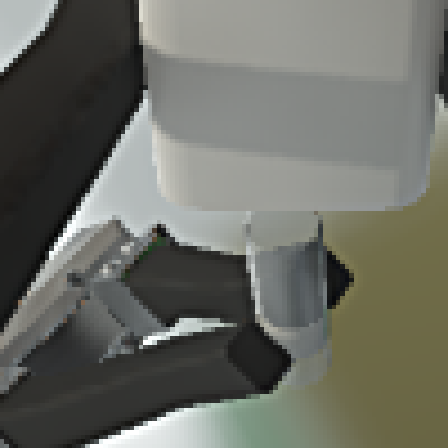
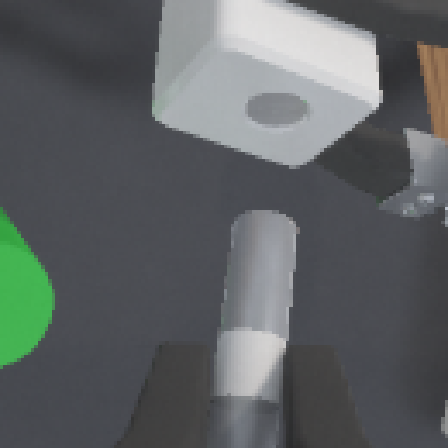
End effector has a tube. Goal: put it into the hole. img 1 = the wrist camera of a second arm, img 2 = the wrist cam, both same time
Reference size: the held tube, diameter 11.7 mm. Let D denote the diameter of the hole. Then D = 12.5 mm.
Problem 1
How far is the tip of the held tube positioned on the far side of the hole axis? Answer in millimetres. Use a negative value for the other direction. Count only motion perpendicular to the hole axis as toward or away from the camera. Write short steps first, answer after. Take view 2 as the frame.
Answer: View 2: leading end at [266, 223], hole at [276, 112]
View 1: leading end at [282, 224], hole at [280, 118]
Let g be the gap along the axis, d the offset away from view 2's camera, and s the offset to the right in view 2
s ≈ -1.9 mm
In view 2 it looks 20.3 mm out along the axis: 0.82 g + 0.57 d = 20.3
In view 1 it looks 0.1 mm across the axis (right is positive): 0.84 d - 0.55 s = 0.1
Solving: g = 25.5 mm, d = -1.1 mm
Answer: -1.1

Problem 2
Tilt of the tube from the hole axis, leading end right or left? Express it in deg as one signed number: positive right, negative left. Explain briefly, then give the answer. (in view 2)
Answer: Leading end at [266, 223]
30 mm back along its center line: [247, 380]
If it were straight, that would be at [264, 381]
The difference has a component of 16.9 px left
At about 5.95 px/mm, that's 16.9 / 5.95 = 2.8 mm
Its back end leans asin(2.8 / 30) = 5° that way, so its leading end points right
Answer: 5
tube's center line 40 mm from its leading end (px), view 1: [296, 345]
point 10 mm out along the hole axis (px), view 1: [281, 168]
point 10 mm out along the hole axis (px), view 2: [276, 155]
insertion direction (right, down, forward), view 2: [0.01, -0.84, 0.54]
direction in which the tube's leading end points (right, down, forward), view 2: [0.10, -0.84, 0.53]
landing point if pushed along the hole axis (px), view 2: [266, 109]
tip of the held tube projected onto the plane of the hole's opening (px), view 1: [281, 107]
